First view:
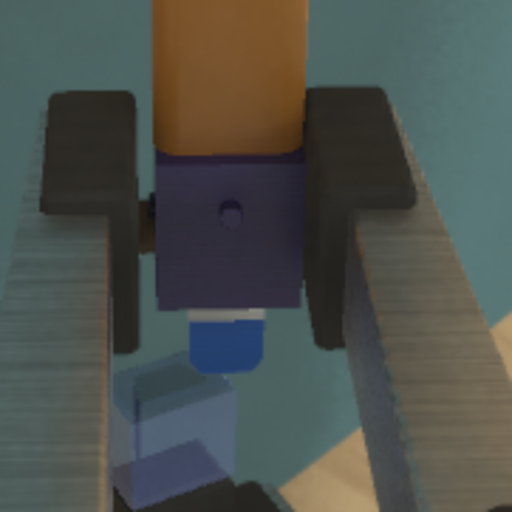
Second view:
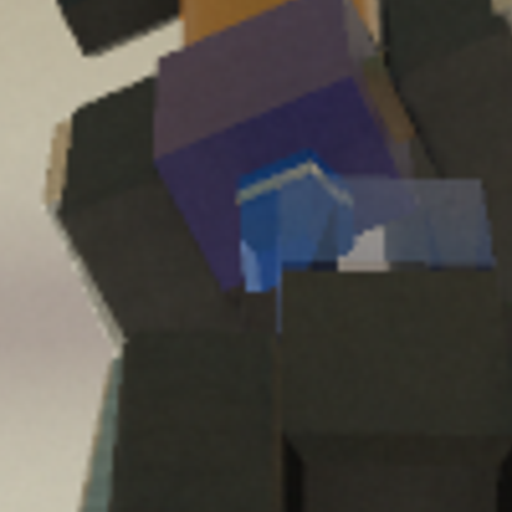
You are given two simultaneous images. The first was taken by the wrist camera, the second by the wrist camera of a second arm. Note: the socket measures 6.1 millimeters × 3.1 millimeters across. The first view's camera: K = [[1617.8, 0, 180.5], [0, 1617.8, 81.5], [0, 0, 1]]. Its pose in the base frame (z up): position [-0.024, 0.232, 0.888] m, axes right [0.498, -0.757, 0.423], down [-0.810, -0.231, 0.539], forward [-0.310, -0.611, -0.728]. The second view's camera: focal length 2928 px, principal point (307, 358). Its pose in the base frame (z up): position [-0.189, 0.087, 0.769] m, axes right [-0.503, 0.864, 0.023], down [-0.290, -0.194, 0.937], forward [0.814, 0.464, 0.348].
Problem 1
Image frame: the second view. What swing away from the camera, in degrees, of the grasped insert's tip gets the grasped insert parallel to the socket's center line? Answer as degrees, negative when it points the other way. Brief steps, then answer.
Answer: Tip at (289, 261)
20 mm back along its center line: (281, 78)
If it were straight, that would be at (286, 88)
The difference has a component of 9.9 px closer to the camera
At about 17.89 px/mm, that's 9.9 / 17.89 = 0.6 mm
Its rear end leans asin(0.6 / 20) = 2° that way, so its tip points farther from the camera
Answer: -2

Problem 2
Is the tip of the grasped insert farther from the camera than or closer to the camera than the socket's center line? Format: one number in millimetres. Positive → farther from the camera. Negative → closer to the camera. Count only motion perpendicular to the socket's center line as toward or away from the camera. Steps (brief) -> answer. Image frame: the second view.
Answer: The second view: tip at (289, 261), socket at (378, 234)
The first view: tip at (224, 365), socket at (165, 380)
Let g be the gap along the axis, d the offset away from the second view's camera, and s the offset to the right in the second view
s ≈ -4.1 mm
In the second view it looks -0.9 mm out along the axis: 0.44 g - 0.9 d - 0.03 s = -0.9
In the first view it looks 1.1 mm out along the axis: 0.79 g - 0.57 d - 0.24 s = 1.1
Solving: g = 1.5 mm, d = 1.9 mm
Answer: 1.9

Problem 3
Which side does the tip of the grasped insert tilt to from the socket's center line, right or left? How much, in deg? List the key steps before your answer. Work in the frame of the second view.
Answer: Tip at (289, 261)
20 mm back along its center line: (281, 78)
If it were straight, that would be at (286, 88)
The difference has a component of 4.9 px left
At about 19.35 px/mm, that's 4.9 / 19.35 = 0.3 mm
Its rear end leans asin(0.3 / 20) = 1° that way, so its tip points right
Answer: right, 1 deg

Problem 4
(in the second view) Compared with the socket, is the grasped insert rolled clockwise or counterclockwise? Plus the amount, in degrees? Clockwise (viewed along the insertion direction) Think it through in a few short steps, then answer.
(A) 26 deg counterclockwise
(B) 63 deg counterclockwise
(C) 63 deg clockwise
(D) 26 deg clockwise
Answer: Across its tip, its midline runs from (252, 276) to (326, 245)
Matched to the socket, that would run from (248, 261) to (330, 261)
So it's rolled about 26° clockwise
Answer: D

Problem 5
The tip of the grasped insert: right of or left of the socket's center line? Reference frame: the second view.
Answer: left

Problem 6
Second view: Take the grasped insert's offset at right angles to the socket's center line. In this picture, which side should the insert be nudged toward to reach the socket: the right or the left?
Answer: It should be nudged toward the right.
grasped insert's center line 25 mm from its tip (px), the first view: (228, 68)
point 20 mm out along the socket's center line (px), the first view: (164, 154)
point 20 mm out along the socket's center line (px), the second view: (364, 61)
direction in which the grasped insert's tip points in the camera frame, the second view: [0.03, 0.50, -0.87]
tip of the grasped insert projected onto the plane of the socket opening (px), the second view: (289, 276)
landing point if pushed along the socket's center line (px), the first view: (224, 381)
